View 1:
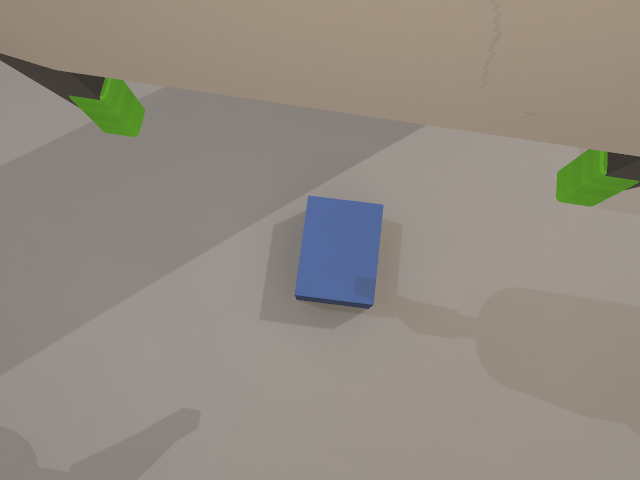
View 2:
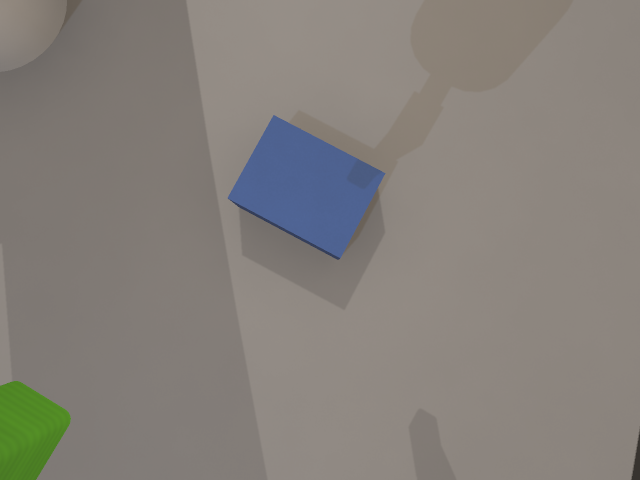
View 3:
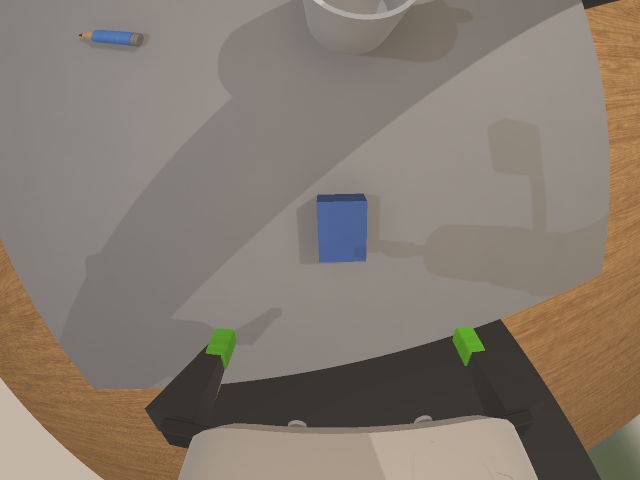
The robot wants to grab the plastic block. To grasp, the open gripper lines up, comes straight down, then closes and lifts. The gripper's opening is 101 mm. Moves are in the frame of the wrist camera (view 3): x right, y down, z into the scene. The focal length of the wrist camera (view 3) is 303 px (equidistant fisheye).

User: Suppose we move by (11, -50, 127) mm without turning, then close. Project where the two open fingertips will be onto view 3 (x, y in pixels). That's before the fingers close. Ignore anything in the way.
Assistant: (287, 232) and (404, 233)

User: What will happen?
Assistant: It's held firmly, and lifts cleanly.

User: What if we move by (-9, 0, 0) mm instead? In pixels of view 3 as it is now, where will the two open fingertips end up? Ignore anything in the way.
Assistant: (217, 334) and (436, 335)

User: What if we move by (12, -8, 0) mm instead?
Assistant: (261, 319) and (477, 315)

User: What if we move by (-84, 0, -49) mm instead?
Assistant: (29, 343) and (245, 391)

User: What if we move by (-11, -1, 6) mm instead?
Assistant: (216, 327) and (427, 329)

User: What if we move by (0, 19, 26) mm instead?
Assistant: (250, 353) and (431, 352)

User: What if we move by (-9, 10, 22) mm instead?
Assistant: (232, 339) and (420, 340)

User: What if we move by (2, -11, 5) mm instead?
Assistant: (241, 311) and (455, 310)

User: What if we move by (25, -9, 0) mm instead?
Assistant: (290, 319) and (498, 312)
